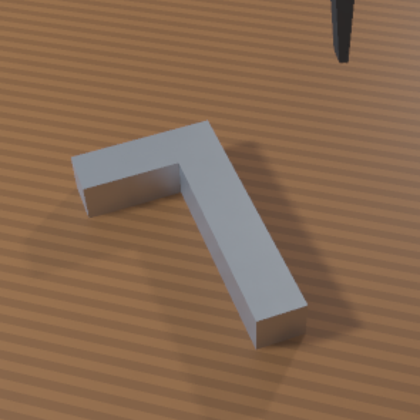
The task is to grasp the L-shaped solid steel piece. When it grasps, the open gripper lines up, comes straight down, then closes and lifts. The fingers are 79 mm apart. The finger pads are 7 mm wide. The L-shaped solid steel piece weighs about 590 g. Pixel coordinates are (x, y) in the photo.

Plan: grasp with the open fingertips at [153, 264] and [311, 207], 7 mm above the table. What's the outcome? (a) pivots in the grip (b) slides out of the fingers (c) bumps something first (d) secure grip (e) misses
d
